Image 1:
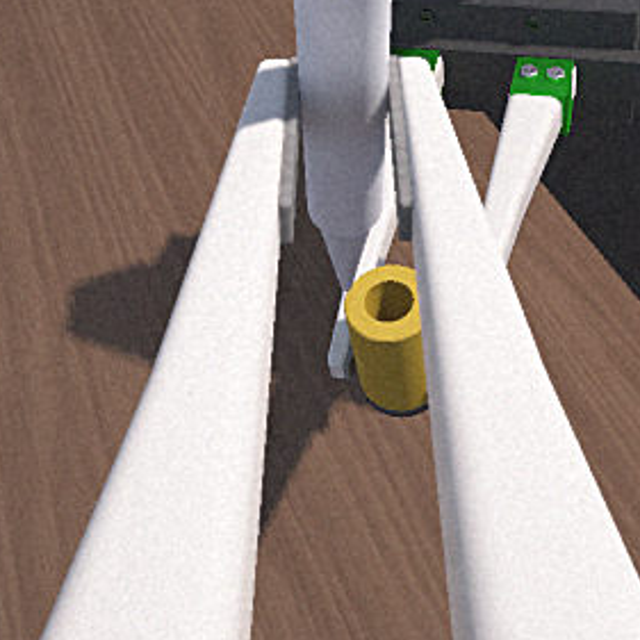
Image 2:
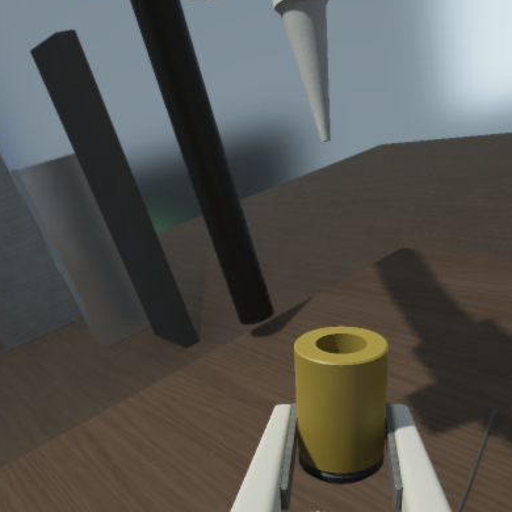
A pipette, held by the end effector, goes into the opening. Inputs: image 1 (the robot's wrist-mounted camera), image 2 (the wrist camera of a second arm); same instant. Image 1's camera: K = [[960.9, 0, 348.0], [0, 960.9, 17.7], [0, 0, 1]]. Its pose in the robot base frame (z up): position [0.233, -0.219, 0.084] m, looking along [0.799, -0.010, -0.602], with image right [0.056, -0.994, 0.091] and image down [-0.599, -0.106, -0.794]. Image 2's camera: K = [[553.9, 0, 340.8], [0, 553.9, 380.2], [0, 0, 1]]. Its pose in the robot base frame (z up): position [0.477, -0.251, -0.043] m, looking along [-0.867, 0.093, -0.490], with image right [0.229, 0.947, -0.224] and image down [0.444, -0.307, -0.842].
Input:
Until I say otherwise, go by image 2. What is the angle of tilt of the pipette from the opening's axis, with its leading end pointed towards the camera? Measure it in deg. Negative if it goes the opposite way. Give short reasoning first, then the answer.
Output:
If it were straight, the pipette would be seen about 86° from end-on
It's seen about 94° from end-on
Its back end leans 94 - 86 = 8° away from the camera, so its leading end points towards the camera
Answer: 8
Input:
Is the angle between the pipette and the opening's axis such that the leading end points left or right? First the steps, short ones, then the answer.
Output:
Leading end at (326, 140)
20 mm back along its center line: (308, 42)
If it were straight, that would be at (325, 38)
The difference has a component of 16.5 px left
At about 4.67 px/mm, that's 16.5 / 4.67 = 3.5 mm
Its back end leans asin(3.5 / 20) = 10° that way, so its leading end points right
Answer: right
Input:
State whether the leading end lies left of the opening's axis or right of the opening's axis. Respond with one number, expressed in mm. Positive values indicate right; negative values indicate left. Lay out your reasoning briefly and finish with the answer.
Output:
Leading end at (326, 140), opening at (341, 343)
Gap along the axis ≈ 39.1 mm
Pushed straight in, it lands at (328, 304)
Its miss has a component of 12.9 px left
Scale that way ≈ 4.17 px/mm
Offset = 12.9 / 4.17 = 3.1 mm
Answer: -3.1
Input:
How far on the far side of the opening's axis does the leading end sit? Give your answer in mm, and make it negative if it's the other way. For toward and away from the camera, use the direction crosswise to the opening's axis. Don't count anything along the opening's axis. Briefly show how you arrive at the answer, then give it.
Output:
Image 2: leading end at (326, 140), opening at (341, 343)
Image 1: leading end at (346, 286), opening at (388, 301)
Let g be the gap along the axis, d the offset away from image 2's camera, and s the offset to the right in image 2
s ≈ -3.1 mm
In image 2 it looks 46.1 mm out along the axis: 0.92 g + 0.39 d + 0.01 s = 46.1
In image 1 it looks 3.9 mm out along the axis: 0.61 g - 0.73 d + 0.3 s = 3.9
Solving: g = 39.1 mm, d = 26.1 mm
Answer: 26.1
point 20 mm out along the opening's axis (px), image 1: (378, 242)
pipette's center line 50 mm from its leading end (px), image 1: (344, 117)
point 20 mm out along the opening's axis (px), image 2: (341, 252)
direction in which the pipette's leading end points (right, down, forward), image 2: [0.18, 0.93, 0.32]
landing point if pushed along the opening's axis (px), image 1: (373, 407)
